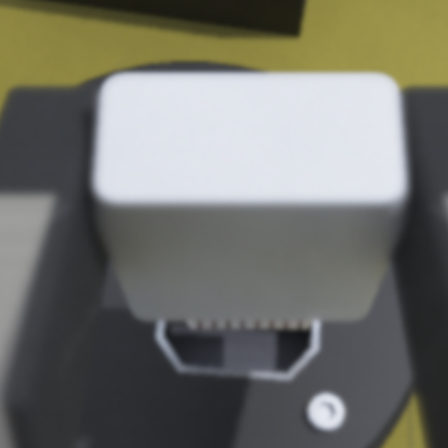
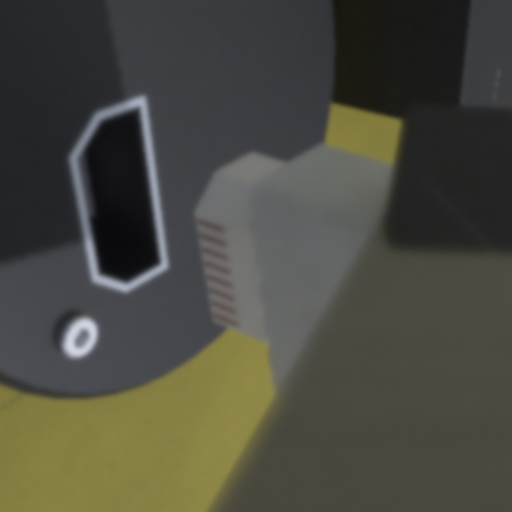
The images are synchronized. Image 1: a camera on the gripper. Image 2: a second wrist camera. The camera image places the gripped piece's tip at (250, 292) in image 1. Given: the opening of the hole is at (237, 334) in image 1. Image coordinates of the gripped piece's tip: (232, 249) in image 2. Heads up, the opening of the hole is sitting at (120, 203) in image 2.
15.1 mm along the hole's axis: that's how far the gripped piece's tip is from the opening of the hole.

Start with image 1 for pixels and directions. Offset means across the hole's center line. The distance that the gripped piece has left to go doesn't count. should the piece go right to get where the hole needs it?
no

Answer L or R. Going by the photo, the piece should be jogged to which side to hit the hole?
L

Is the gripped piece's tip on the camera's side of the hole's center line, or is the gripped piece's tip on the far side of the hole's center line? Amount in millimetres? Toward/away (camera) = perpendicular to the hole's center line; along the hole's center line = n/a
0.2 mm to the far side

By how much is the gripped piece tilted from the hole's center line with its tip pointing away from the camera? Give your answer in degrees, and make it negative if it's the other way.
4.0

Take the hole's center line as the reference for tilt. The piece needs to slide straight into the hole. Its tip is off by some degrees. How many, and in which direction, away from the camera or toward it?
4.0 degrees, away from the camera.
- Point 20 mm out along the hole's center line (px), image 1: (236, 278)
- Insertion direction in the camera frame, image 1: [0.00, 0.47, 0.88]
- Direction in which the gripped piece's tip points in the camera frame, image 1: [0.00, 0.41, 0.91]
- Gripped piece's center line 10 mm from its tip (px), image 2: (305, 276)
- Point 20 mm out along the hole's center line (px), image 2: (267, 249)
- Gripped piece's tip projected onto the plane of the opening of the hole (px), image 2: (125, 215)
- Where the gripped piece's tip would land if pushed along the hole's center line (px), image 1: (249, 332)
